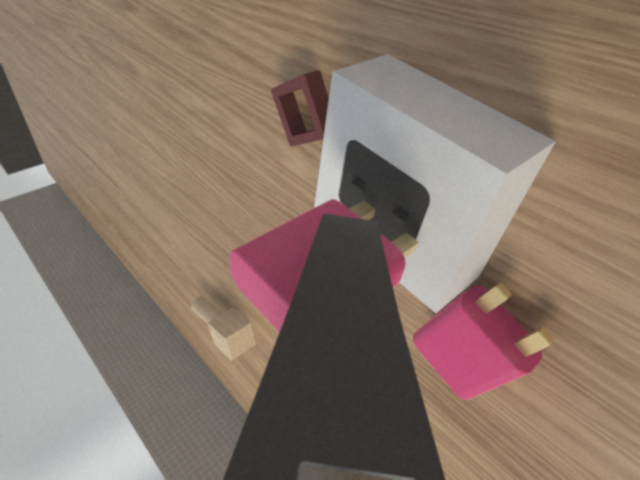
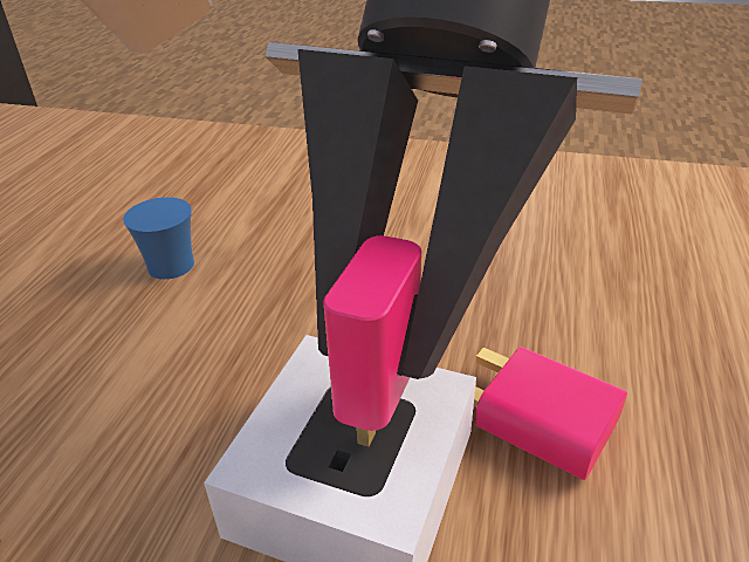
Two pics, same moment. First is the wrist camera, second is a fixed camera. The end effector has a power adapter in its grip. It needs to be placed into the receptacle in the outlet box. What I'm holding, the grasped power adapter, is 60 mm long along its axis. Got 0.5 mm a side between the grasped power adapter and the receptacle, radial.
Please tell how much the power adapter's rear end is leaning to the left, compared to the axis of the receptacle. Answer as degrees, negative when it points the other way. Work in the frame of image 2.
0

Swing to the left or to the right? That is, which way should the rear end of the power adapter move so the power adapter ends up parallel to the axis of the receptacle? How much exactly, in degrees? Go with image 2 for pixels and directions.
0°

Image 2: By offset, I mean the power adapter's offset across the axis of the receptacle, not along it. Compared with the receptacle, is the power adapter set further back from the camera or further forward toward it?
Further back

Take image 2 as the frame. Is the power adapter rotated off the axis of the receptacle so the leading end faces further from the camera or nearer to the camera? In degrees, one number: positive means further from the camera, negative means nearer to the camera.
0

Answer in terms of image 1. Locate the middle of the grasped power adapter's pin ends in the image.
(390, 223)

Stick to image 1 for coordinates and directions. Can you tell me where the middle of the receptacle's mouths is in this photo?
(379, 197)

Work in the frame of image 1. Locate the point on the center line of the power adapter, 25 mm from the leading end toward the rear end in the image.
(343, 252)

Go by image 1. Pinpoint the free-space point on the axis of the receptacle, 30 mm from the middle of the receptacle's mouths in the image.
(322, 229)

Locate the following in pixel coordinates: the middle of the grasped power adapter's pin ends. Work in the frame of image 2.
(378, 414)

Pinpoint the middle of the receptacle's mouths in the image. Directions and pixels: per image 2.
(353, 435)

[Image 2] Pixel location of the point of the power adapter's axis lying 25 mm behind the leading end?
(377, 361)

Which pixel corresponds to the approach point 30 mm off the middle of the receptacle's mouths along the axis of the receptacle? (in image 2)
(348, 370)

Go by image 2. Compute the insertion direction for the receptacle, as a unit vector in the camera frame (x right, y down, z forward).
[0.02, 0.80, 0.60]

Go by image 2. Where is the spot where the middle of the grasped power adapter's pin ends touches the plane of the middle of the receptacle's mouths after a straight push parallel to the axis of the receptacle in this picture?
(378, 418)

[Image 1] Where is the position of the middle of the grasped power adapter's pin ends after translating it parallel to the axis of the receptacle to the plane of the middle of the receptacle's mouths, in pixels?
(393, 221)

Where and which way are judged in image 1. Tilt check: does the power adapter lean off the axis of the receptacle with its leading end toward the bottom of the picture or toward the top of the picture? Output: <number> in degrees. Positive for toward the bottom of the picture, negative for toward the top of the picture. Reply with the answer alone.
0
